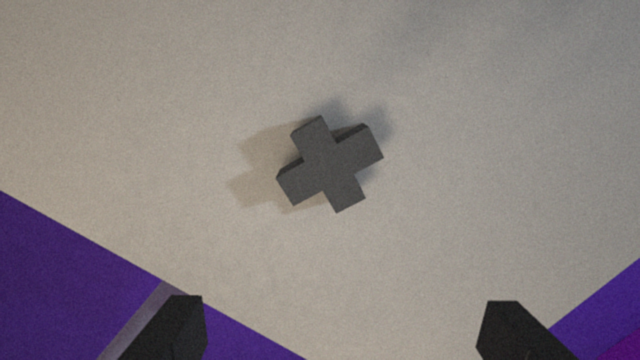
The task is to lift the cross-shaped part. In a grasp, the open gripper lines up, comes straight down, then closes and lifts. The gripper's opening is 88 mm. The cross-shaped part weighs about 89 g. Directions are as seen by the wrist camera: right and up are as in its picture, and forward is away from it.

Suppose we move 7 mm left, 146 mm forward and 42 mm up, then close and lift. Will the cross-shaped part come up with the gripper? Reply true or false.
true
